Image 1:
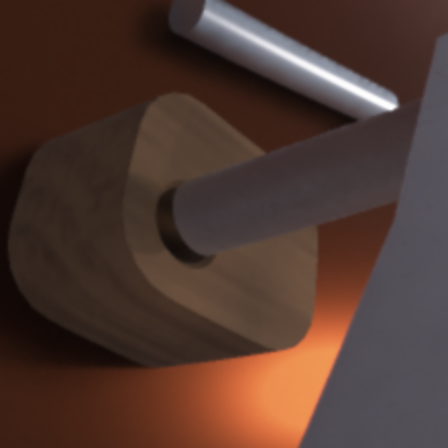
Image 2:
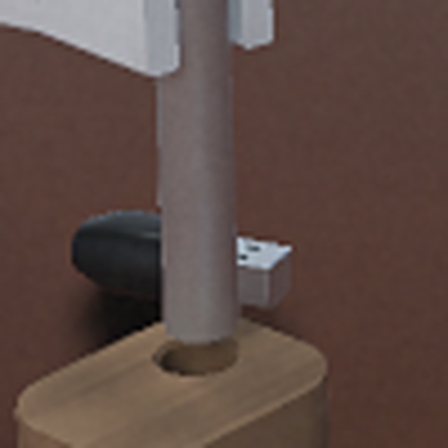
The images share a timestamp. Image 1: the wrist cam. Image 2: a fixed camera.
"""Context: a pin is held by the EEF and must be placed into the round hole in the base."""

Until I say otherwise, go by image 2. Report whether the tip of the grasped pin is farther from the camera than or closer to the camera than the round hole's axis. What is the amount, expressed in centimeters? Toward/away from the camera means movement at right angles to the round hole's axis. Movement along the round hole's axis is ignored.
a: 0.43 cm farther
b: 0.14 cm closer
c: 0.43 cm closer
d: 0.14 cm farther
d

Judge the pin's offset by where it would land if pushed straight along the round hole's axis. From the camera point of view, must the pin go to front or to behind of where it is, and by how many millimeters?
To front, 1.4 mm

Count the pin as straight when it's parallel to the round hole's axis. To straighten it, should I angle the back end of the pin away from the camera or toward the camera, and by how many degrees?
Away from the camera, 2 degrees

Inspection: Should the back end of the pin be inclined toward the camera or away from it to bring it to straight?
The back end should be inclined 2° away from the camera.

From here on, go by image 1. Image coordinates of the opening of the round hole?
[188, 224]

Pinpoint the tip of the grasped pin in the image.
[200, 217]

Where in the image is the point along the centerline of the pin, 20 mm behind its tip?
[321, 179]

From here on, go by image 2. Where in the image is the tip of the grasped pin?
[201, 324]

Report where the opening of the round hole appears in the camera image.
[198, 355]

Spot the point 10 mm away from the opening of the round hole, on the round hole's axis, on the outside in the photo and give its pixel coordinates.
[194, 287]

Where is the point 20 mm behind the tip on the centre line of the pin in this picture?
[197, 191]

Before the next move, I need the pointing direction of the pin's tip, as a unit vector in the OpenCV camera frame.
[-0.01, 0.95, 0.30]

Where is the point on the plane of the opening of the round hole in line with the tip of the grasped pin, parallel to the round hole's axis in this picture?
[203, 349]

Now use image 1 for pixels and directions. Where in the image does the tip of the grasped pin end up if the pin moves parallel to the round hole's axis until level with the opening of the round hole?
[180, 223]
